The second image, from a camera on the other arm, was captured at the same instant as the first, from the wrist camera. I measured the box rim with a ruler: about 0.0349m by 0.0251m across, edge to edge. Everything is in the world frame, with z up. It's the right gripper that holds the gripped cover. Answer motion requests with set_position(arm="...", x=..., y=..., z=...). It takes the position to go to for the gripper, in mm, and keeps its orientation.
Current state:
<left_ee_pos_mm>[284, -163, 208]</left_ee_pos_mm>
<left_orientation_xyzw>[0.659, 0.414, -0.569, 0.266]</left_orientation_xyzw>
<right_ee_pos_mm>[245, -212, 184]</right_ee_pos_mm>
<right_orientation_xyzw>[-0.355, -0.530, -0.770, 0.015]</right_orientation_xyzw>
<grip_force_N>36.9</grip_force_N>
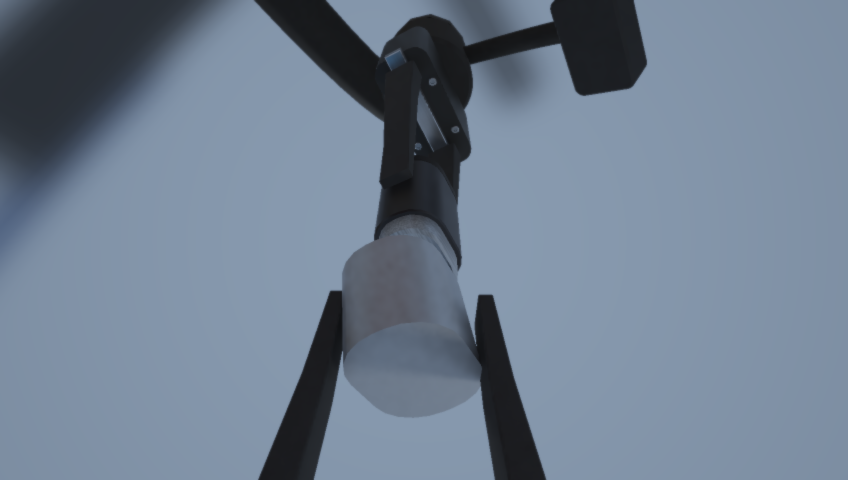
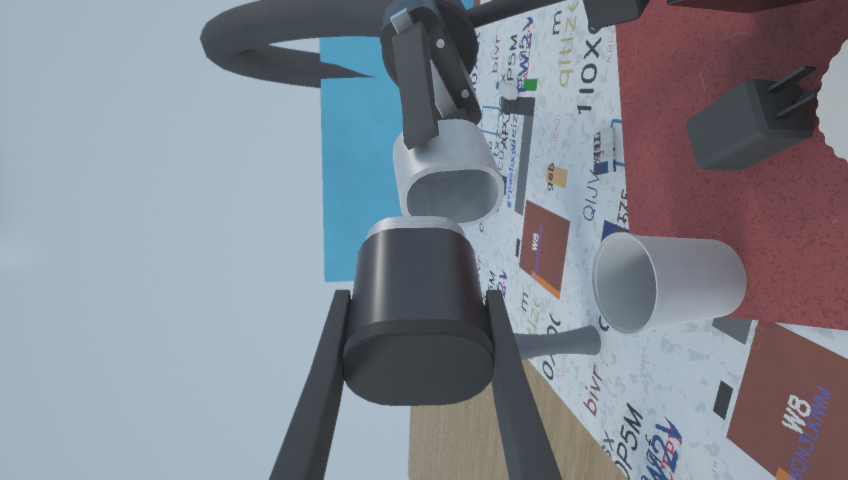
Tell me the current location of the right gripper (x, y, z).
[245, -212, 184]
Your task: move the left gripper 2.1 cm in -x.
set_position(arm="left", x=263, y=-163, z=208)
